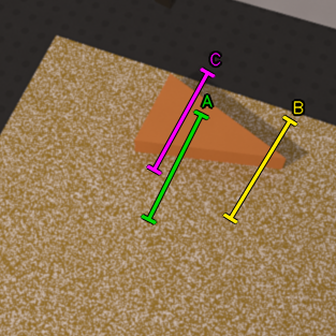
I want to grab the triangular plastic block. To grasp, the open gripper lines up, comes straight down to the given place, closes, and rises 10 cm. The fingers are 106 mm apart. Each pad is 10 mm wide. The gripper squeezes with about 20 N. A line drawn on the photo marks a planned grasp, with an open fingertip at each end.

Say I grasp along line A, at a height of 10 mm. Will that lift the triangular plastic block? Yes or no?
No
